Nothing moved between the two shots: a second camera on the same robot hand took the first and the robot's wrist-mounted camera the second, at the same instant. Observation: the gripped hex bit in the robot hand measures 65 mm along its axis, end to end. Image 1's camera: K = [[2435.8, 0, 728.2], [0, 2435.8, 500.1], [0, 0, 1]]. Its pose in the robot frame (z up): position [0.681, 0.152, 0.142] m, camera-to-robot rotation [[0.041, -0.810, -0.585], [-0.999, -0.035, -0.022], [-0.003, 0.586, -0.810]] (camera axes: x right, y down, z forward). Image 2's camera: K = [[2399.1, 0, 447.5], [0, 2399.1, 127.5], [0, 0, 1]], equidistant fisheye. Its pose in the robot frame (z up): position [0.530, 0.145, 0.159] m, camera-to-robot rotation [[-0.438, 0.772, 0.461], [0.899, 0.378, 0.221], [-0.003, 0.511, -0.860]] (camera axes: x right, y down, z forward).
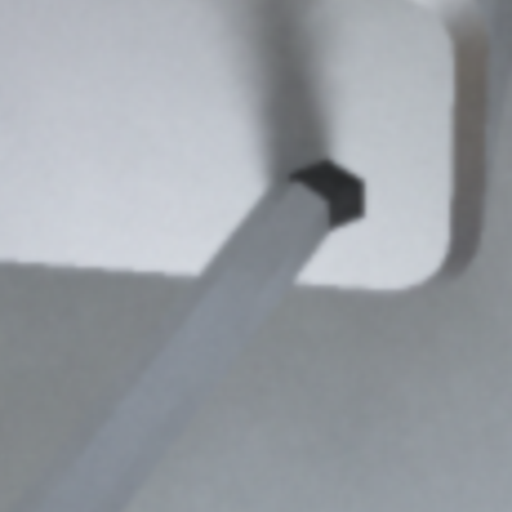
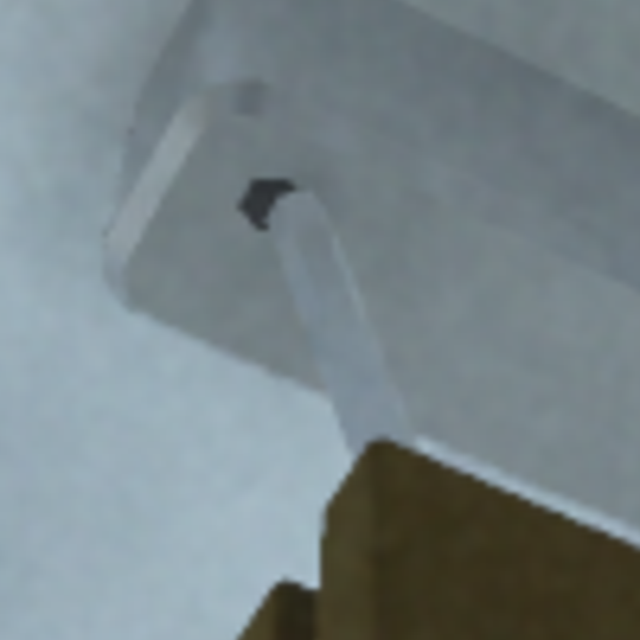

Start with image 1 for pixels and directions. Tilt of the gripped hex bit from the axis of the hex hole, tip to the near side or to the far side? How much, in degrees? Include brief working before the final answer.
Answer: Tip at (300, 209)
20 mm back along its center line: (138, 418)
If it were straight, that would be at (240, 408)
The difference has a component of 46.3 px to the far side
At about 16.45 px/mm, that's 46.3 / 16.45 = 2.8 mm
Its rear end leans asin(2.8 / 20) = 8° that way, so its tip points to the near side
So: Near side, 8°
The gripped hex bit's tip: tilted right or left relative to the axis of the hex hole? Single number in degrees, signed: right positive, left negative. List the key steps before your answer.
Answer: Tip at (300, 209)
20 mm back along its center line: (138, 418)
If it were straight, that would be at (240, 408)
The difference has a component of 96.8 px left
At about 20.77 px/mm, that's 96.8 / 20.77 = 4.7 mm
Its rear end leans asin(4.7 / 20) = 14° that way, so its tip points right
So: +14
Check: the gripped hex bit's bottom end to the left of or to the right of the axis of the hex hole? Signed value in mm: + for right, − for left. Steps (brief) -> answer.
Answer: Tip at (300, 209), hex hole at (327, 195)
Gap along the axis ≈ 0.6 mm
Pushed straight in, it lands at (301, 203)
Its miss has a component of 22.6 px left
Scale that way ≈ 18.25 px/mm
Offset = 22.6 / 18.25 = 1.2 mm
So: -1.2
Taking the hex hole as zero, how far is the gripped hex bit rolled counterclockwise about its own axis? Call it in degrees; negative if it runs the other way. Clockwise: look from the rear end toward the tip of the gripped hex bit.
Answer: 0
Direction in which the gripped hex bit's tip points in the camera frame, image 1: [0.27, -0.61, 0.75]
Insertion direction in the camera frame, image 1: [0.00, -0.59, 0.81]
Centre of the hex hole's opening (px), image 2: (272, 205)
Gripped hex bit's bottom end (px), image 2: (295, 212)
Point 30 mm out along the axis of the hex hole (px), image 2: (239, 486)
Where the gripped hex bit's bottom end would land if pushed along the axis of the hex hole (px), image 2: (295, 207)
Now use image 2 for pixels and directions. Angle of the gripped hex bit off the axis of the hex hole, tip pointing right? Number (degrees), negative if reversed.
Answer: -16
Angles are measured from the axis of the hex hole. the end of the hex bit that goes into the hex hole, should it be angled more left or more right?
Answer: right
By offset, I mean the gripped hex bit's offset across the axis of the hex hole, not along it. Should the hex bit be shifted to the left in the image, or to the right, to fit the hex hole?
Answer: It should be shifted to the left.
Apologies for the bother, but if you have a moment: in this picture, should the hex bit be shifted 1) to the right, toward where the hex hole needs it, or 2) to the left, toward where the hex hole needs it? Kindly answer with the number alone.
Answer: 2
